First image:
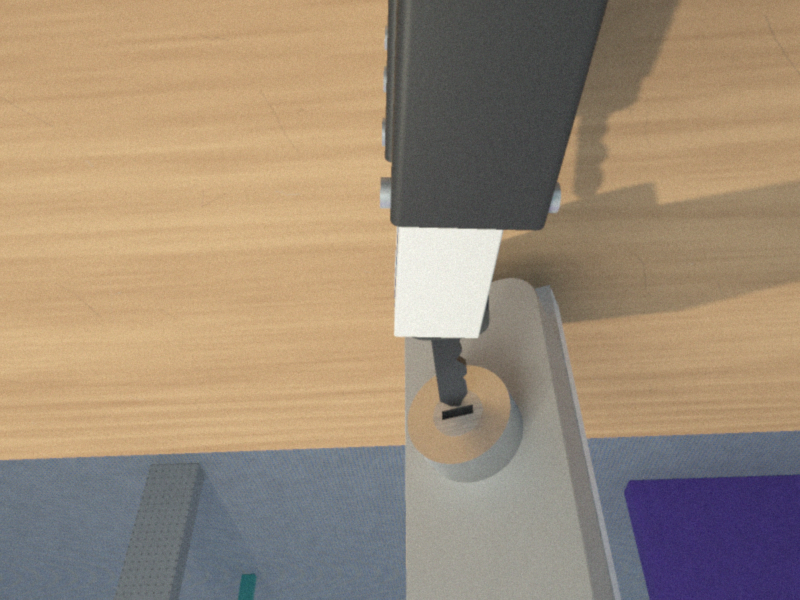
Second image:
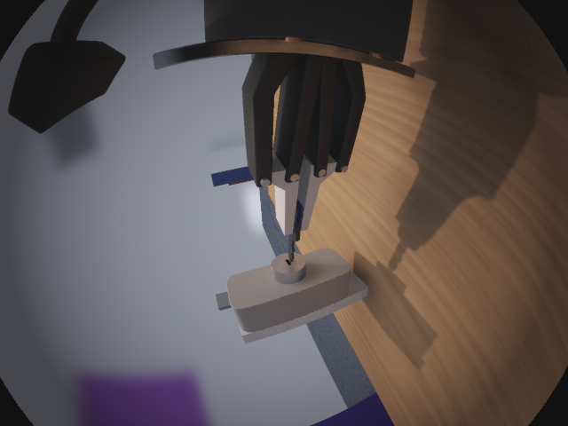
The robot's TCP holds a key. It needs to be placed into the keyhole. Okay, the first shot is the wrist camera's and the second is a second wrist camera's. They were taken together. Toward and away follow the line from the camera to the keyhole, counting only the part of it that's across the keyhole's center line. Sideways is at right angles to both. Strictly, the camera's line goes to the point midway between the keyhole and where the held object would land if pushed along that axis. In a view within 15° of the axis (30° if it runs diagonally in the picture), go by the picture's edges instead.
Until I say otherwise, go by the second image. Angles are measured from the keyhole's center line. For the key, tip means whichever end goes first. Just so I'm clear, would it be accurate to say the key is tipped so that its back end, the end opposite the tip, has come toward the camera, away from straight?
Yes
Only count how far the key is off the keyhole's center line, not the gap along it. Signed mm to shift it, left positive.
2.5 mm
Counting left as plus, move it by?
2.5 mm
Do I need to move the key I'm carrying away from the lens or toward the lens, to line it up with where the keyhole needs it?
I need to move it toward the lens.
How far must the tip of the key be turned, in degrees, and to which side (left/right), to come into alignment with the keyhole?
6 degrees, right
